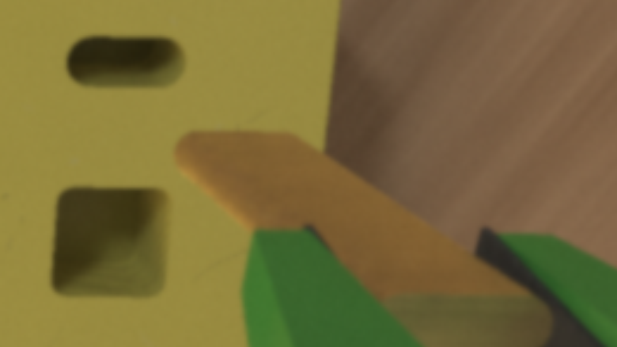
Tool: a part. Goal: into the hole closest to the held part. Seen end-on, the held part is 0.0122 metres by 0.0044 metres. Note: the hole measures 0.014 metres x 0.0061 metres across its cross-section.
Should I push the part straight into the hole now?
Yes. It's lined up and straight, so slide it straight in.
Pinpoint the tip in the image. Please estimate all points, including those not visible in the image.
(239,153)
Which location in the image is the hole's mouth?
(126,62)
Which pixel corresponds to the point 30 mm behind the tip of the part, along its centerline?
(402,280)
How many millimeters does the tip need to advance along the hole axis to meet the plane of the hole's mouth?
33 mm
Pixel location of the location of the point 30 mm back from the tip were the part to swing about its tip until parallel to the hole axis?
(401,281)
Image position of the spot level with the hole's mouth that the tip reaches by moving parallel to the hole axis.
(129,67)
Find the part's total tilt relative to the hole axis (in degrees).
0.2 deg
